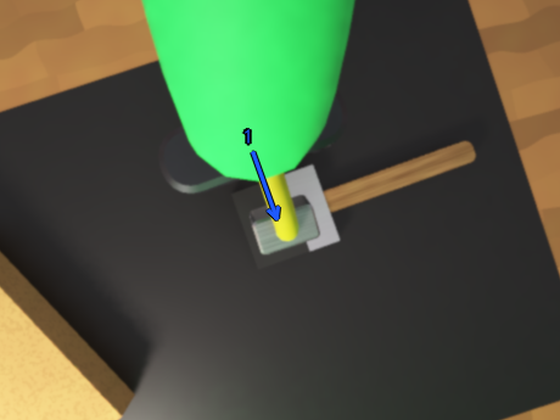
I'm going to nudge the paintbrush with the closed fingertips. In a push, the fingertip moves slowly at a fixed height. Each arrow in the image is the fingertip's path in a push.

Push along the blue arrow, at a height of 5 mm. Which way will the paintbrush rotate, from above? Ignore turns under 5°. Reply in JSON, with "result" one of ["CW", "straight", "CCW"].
{"result": "CCW"}
